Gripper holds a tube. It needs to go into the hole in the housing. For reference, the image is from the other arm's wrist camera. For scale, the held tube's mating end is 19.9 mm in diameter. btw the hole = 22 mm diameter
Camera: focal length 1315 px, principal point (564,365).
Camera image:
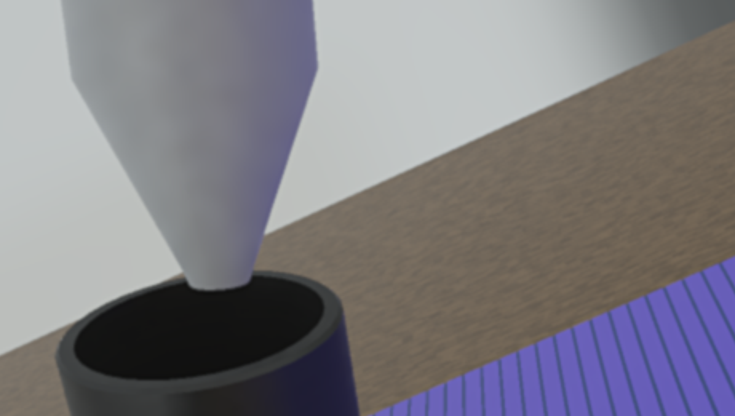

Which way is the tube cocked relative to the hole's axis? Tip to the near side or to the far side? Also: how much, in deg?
near side, 8°
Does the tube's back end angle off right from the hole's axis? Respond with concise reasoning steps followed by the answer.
Tip at (220,282)
20 mm back along its center line: (194,47)
If it were straight, that would be at (173,53)
The difference has a component of 22.6 px right
At about 12.6 px/mm, that's 22.6 / 12.6 = 1.8 mm
Its back end leans asin(1.8 / 20) = 5° that way, so its tip points left
Answer: yes
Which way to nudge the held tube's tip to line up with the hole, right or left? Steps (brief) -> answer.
Tip at (220,282), hole at (201,323)
Gap along the axis ≈ 4.1 mm
Pushed straight in, it lands at (228,324)
Its miss has a component of 26.6 px right
Scale that way ≈ 11.59 px/mm
Offset = 26.6 / 11.59 = 2.3 mm
Answer: left
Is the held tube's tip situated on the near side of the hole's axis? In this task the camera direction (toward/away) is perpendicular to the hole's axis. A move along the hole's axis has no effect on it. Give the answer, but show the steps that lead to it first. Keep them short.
Tip at (220,282), hole at (201,323)
Gap along the axis ≈ 4.1 mm
Pushed straight in, it lands at (228,324)
Its miss has a component of 6.3 px to the near side
Scale that way ≈ 4.41 px/mm
Offset = 6.3 / 4.41 = 1.4 mm
Answer: yes
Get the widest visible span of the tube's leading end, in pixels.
58 px
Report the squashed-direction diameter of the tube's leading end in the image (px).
13 px
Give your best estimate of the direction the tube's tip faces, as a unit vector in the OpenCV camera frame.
[0.03, 0.95, 0.30]
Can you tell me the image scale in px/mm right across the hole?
11.6
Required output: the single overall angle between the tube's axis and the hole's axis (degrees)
10°
